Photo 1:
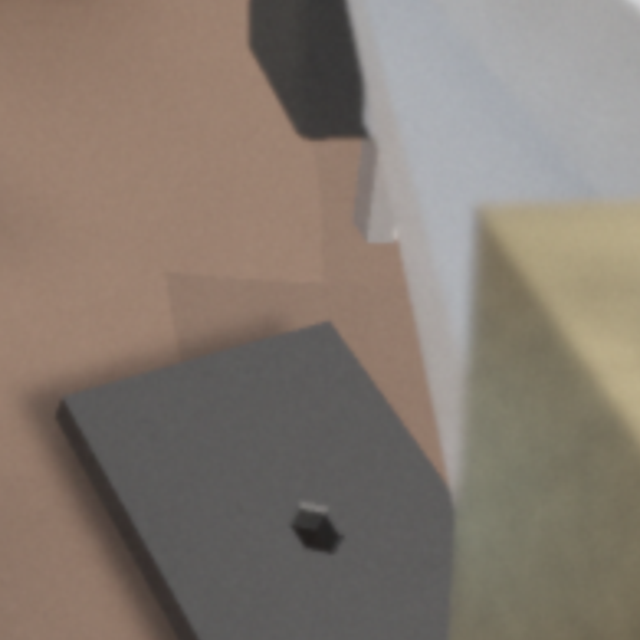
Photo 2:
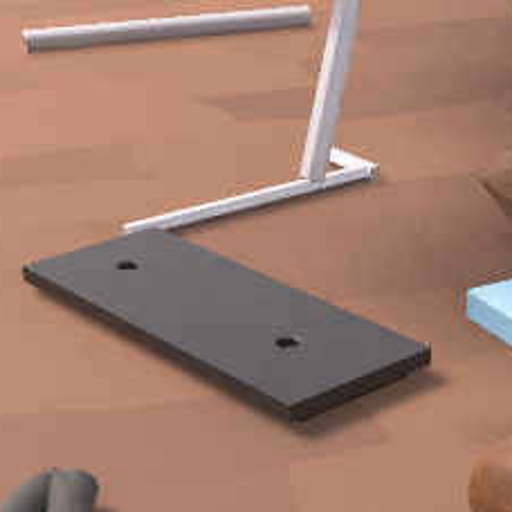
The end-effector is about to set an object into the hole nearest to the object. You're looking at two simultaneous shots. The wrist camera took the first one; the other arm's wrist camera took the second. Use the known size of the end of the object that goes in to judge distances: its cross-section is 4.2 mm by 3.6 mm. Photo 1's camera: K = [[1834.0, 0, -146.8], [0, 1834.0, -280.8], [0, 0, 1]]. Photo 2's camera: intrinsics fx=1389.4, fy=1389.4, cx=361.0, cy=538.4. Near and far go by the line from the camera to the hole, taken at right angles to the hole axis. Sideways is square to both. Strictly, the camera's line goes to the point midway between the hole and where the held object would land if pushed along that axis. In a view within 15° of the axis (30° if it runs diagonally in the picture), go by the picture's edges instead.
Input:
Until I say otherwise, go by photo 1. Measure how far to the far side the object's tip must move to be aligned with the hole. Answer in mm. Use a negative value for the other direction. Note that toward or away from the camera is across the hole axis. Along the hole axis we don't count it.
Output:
-5.3
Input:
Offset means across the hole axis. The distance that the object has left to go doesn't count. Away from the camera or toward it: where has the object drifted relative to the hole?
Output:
Away from it
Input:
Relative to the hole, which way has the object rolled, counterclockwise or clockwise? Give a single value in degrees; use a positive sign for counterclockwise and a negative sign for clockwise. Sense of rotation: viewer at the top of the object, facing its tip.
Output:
0
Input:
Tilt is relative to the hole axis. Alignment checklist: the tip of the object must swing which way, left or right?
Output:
left
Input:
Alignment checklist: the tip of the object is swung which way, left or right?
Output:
right
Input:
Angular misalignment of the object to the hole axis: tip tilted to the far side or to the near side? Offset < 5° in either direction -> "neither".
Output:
Far side
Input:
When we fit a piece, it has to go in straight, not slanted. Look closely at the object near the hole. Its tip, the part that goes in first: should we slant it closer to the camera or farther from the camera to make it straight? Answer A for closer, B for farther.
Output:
A
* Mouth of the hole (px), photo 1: (316, 527)
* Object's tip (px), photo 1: (377, 225)
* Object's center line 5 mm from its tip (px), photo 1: (382, 191)
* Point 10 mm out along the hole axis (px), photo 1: (353, 461)
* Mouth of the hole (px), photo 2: (287, 341)
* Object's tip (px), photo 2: (311, 180)
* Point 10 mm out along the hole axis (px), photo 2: (284, 286)
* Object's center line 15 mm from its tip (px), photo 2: (332, 80)
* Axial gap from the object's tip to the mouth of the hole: 30.3 mm
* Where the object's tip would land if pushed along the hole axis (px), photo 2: (317, 358)
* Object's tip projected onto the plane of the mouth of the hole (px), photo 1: (268, 442)
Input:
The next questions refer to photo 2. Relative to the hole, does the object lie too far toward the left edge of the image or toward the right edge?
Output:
It lies too far toward the right edge.
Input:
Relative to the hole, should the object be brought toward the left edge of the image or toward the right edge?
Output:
It should be brought toward the left edge.
